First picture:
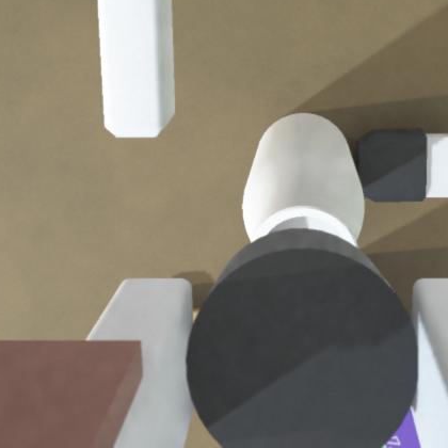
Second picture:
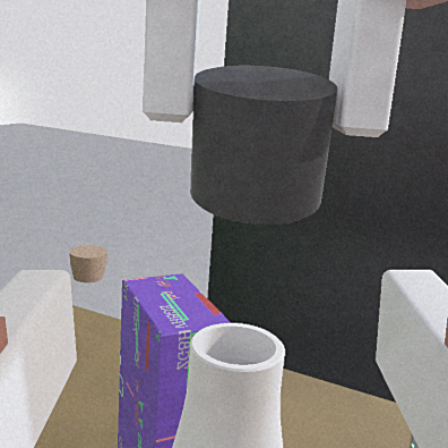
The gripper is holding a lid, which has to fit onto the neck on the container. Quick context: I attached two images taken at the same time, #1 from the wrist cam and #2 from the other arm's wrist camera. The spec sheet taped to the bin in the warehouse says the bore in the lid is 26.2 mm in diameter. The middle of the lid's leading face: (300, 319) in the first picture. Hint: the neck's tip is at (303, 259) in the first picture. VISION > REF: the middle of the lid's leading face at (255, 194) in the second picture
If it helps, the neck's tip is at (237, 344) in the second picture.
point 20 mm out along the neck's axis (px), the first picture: (304, 293)
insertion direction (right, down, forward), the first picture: [0.00, -0.25, 0.97]
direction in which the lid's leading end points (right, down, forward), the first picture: [-0.02, -0.06, 1.00]
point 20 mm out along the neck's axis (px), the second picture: (244, 273)
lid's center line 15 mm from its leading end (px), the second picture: (260, 133)
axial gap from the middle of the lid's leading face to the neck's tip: 41.5 mm
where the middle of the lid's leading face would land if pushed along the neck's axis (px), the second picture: (241, 352)
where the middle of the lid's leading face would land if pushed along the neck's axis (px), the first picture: (300, 242)
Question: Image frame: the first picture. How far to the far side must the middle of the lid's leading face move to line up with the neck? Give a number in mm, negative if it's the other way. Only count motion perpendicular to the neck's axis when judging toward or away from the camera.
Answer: 4.1
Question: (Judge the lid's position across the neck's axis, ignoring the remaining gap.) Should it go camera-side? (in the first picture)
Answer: No.
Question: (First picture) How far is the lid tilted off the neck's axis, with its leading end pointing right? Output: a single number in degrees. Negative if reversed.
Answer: -1
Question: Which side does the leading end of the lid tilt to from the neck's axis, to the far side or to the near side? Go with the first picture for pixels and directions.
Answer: far side
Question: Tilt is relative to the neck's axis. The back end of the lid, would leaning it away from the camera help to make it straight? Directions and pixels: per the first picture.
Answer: Yes
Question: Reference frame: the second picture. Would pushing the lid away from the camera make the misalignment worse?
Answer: No
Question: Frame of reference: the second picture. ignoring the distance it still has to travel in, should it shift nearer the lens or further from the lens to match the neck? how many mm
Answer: further from the lens, 4.0 mm
